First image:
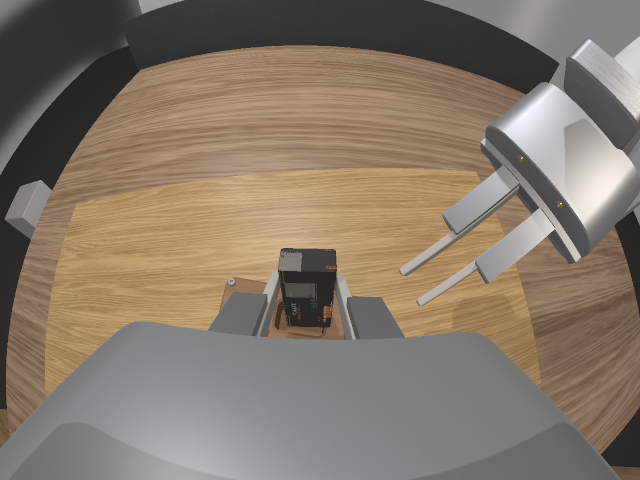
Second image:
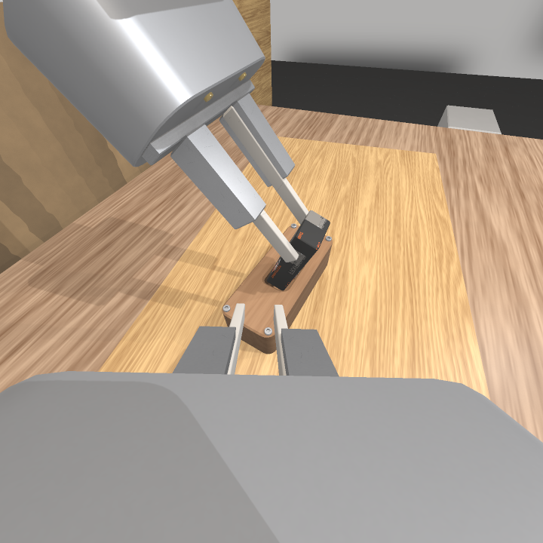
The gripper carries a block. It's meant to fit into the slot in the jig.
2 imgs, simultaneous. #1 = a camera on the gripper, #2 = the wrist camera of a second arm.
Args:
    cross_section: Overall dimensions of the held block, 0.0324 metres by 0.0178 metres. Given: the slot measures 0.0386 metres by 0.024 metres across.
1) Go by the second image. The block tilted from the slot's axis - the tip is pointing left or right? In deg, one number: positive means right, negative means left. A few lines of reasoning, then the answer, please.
Tip at (281, 273)
50 mm back along its center line: (305, 240)
If it were straight, that would be at (282, 231)
The difference has a component of 23.5 px right
At about 1.35 px/mm, that's 23.5 / 1.35 = 17.4 mm
Its tail end leans asin(17.4 / 50) = 20° that way, so its tip points left
Answer: -20

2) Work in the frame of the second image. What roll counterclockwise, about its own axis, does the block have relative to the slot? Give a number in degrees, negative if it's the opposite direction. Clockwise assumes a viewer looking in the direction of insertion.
+7

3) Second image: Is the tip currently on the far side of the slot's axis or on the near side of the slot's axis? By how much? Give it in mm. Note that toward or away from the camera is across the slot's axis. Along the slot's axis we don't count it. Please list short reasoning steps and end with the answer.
Tip at (281, 273), slot at (284, 271)
Gap along the axis ≈ 4.8 mm
Pushed straight in, it lands at (281, 276)
Its miss has a component of 5.3 px to the near side
Scale that way ≈ 0.84 px/mm
Offset = 5.3 / 0.84 = 6.3 mm
Answer: Near side, 6.3 mm

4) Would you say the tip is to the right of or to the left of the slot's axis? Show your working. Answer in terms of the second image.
Tip at (281, 273), slot at (284, 271)
Gap along the axis ≈ 4.8 mm
Pushed straight in, it lands at (281, 276)
Its miss has a component of 2.5 px left
Scale that way ≈ 1.08 px/mm
Offset = 2.5 / 1.08 = 2.3 mm
Answer: Left

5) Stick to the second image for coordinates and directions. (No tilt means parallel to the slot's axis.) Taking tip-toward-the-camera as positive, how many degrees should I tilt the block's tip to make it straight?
7 degrees

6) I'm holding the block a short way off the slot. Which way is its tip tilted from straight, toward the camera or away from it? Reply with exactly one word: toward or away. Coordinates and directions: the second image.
away

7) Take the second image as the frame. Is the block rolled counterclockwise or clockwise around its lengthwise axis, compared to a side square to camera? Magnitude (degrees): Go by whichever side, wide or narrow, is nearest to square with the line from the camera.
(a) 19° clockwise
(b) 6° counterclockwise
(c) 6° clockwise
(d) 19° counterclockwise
b
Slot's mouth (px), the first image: (300, 318)
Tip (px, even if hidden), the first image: (309, 317)
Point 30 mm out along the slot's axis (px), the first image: (298, 311)
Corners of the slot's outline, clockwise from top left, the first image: (278, 299), (327, 306), (322, 336), (273, 328)
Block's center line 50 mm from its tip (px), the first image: (308, 275)
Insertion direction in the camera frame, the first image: [-0.04, 0.45, 0.89]
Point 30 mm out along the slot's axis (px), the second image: (284, 248)
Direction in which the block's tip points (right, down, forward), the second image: [-0.32, 0.49, 0.81]
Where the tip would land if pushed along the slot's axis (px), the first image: (309, 318)
